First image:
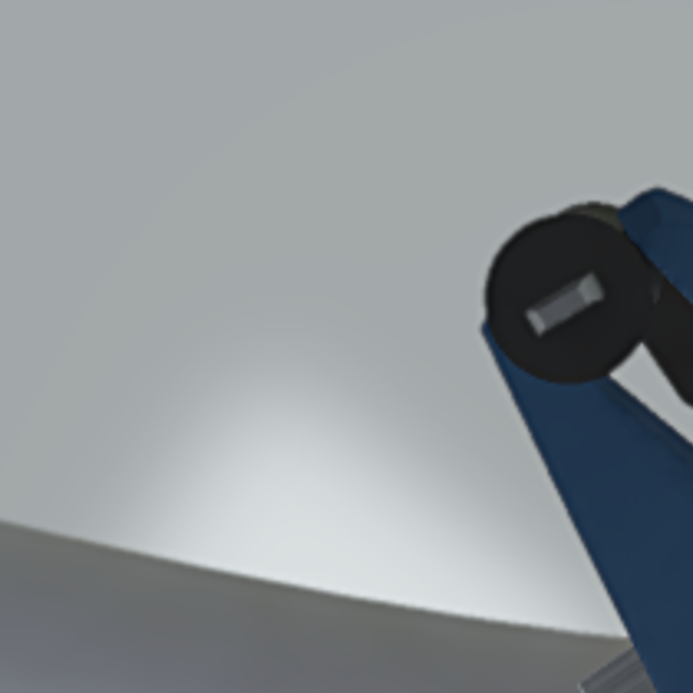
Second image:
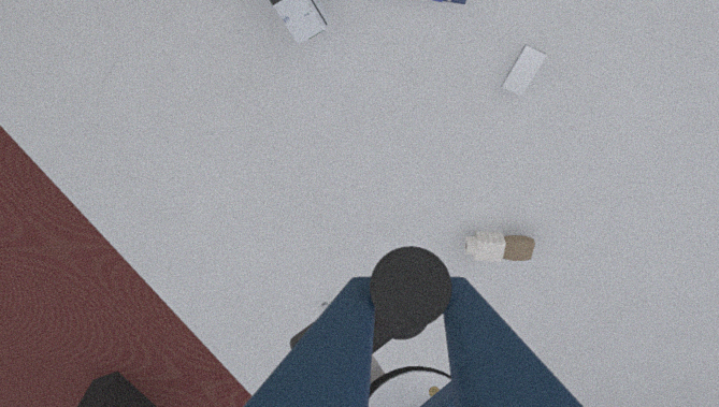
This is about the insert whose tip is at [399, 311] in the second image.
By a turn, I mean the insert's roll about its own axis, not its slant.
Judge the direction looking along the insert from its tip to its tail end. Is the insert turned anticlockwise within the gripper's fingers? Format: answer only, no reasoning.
no
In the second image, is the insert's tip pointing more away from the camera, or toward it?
away
